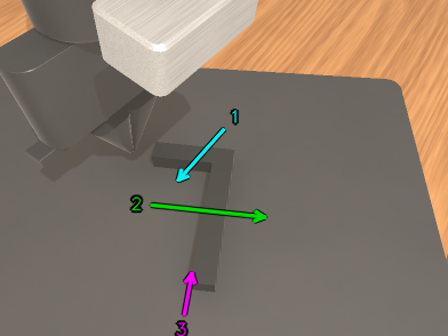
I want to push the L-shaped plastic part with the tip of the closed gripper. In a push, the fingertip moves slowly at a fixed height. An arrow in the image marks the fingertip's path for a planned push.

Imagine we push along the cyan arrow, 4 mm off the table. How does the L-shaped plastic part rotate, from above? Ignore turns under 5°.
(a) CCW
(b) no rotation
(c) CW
a
